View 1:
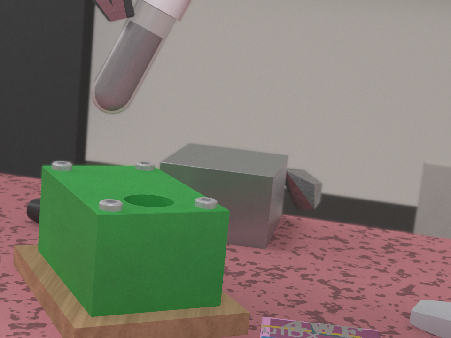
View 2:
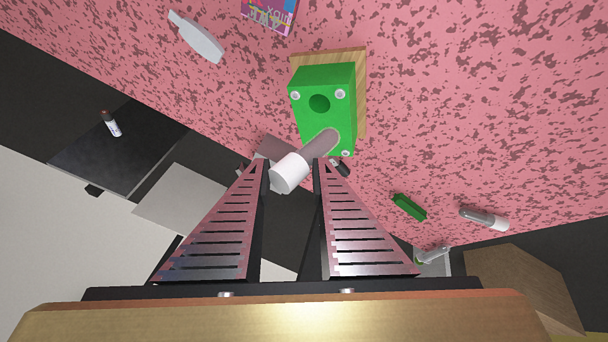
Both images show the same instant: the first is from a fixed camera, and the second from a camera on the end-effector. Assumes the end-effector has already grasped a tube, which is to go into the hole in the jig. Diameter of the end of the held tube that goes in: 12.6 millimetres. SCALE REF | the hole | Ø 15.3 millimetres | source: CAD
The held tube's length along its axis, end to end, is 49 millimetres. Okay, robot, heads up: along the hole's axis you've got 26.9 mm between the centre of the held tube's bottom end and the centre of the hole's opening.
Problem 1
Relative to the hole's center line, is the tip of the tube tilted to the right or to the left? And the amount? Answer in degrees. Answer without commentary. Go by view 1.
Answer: 23.8 degrees left
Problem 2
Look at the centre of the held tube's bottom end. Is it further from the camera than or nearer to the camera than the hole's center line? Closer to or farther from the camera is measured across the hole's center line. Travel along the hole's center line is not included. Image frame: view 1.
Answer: nearer
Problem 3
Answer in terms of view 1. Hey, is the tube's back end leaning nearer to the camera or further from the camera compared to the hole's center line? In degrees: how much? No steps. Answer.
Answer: 1.2 degrees further
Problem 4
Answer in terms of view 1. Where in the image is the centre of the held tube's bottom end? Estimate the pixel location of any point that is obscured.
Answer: (102, 111)
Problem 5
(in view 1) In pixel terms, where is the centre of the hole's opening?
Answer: (149, 200)
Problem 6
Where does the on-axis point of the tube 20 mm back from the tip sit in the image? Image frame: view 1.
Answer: (135, 50)
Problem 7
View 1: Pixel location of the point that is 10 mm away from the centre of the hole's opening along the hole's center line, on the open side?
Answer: (151, 168)
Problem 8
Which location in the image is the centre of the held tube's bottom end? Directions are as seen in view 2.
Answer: (335, 132)
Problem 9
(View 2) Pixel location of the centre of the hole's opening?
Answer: (319, 104)
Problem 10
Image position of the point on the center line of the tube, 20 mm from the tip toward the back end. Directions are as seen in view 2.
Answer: (314, 150)
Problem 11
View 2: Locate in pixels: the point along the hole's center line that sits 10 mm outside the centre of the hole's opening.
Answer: (315, 112)
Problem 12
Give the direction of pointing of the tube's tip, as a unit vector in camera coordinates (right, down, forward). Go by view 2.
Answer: [0.63, -0.58, 0.52]
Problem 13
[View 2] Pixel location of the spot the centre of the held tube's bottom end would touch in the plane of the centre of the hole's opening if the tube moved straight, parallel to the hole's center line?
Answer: (342, 106)
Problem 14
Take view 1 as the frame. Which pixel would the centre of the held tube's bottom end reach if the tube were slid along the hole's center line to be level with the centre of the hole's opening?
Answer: (96, 200)
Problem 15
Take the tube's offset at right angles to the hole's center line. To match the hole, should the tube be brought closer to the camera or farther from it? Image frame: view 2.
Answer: Farther
